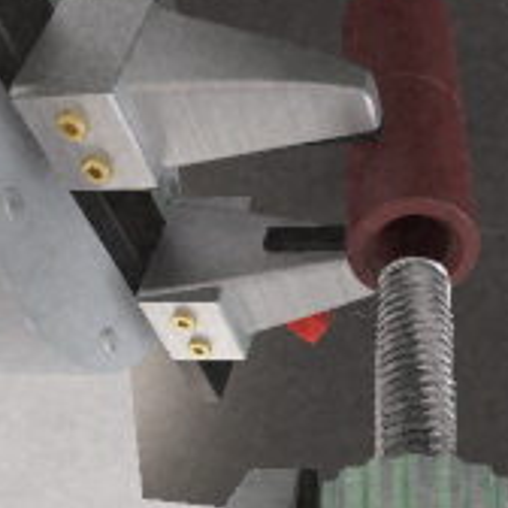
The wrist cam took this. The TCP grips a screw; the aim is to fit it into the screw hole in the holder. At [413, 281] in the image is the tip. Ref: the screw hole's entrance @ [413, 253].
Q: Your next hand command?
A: Swing the screw's rear end 2.5° right, pivoting on its tip. Move the screw 0.3 cm to the near side. Then slide it straight in.
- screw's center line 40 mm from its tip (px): [416, 494]
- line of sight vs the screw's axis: 46.4°
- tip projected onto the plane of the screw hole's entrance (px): [412, 265]
